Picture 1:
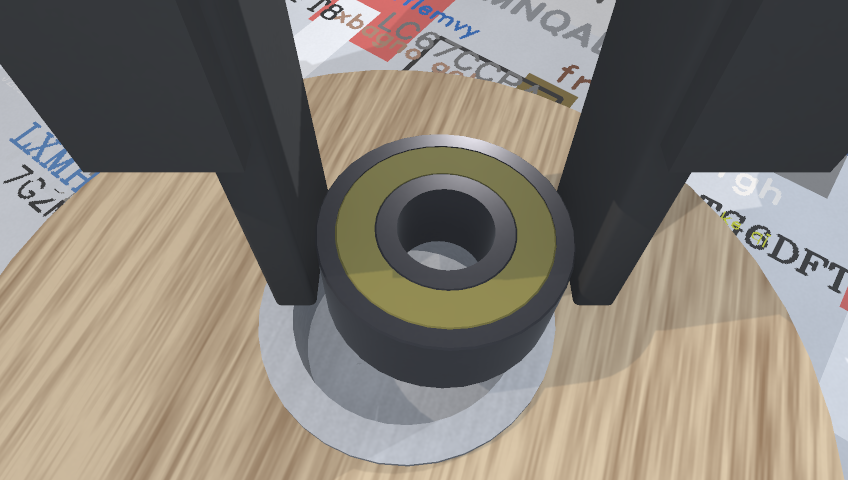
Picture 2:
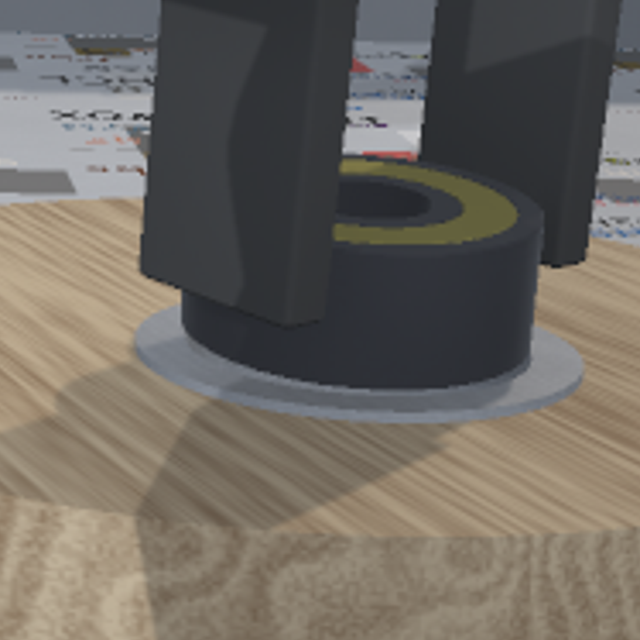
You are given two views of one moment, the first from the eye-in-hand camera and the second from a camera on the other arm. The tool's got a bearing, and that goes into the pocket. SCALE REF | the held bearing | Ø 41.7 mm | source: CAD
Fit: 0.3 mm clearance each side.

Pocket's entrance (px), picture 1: (407, 308)
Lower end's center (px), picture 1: (439, 277)
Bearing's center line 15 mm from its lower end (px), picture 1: (445, 230)
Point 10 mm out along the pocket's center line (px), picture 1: (405, 284)
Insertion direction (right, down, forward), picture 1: [0.00, 0.50, 0.87]
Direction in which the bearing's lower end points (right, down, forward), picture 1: [-0.04, 0.56, 0.83]
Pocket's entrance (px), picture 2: (357, 345)
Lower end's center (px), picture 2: (354, 327)
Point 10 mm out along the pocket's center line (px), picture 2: (363, 265)
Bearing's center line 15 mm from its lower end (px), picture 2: (365, 205)
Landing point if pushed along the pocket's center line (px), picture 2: (352, 361)
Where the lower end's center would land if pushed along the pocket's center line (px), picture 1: (439, 287)
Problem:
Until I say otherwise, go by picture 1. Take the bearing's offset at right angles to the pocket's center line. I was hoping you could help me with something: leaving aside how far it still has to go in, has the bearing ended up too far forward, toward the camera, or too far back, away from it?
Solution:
back
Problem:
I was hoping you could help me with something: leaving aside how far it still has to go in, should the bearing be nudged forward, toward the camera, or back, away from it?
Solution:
forward
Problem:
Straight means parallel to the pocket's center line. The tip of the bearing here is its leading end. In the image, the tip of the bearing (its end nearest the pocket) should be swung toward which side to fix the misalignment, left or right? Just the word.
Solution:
right
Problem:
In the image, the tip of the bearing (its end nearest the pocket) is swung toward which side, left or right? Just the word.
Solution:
left
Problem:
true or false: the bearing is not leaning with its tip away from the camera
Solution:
true
